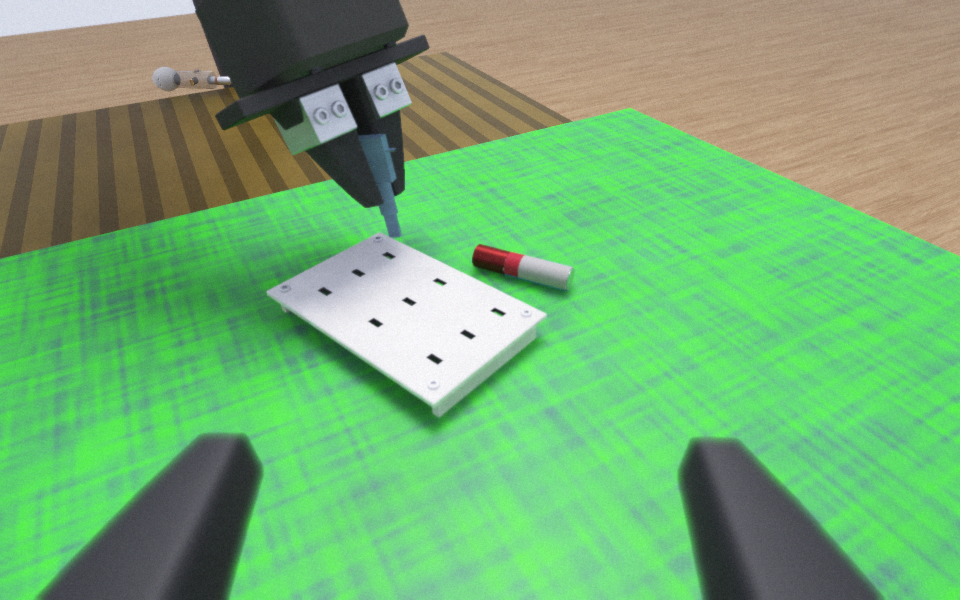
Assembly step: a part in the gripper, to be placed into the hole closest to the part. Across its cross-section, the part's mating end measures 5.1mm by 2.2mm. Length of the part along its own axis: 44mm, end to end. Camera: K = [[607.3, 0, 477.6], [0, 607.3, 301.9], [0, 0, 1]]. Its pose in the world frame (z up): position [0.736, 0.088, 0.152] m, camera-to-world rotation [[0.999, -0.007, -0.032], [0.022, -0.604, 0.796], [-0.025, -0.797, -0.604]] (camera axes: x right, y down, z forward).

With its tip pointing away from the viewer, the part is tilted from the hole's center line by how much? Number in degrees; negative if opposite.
-5
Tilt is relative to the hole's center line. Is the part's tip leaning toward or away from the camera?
It's leaning toward the camera.
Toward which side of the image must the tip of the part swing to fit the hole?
Left
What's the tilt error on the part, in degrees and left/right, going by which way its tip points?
7° right
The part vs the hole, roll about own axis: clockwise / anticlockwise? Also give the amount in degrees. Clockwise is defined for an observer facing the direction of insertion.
Can't tell exactly from this view: somewhere between 11 degrees anticlockwise and 48 degrees anticlockwise. I'd look again from closer, or from another side.
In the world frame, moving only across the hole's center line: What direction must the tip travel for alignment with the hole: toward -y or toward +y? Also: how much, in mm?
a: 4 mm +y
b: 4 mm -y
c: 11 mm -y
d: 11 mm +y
b
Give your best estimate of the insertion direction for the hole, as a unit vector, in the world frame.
[0.00, 0.00, -1.00]
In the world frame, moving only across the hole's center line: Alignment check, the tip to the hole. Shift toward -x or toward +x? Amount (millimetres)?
-x, 3 mm
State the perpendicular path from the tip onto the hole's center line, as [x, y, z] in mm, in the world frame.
[-3.2, -3.8, 0.0]
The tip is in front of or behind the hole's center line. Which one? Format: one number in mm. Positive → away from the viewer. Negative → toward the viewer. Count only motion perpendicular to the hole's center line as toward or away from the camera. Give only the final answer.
+3
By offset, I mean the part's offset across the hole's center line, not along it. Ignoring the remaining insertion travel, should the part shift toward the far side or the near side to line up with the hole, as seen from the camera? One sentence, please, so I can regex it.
It should shift toward the near side.
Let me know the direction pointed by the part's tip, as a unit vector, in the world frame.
[0.14, -0.06, -0.99]
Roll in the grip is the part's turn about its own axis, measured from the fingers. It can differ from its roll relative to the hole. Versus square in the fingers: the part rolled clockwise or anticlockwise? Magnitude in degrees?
Can't tell exactly from this view: probably between 8 degrees clockwise and 29 degrees anticlockwise. I'd look again from closer, or from another side.
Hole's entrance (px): (388, 255)
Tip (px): (395, 236)
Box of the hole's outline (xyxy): [381, 252, 396, 259]
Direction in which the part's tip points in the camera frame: [0.16, 0.83, 0.54]
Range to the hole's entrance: 26.4 cm
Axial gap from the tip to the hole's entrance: 7 mm
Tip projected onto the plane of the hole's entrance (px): (397, 250)
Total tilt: 9 degrees
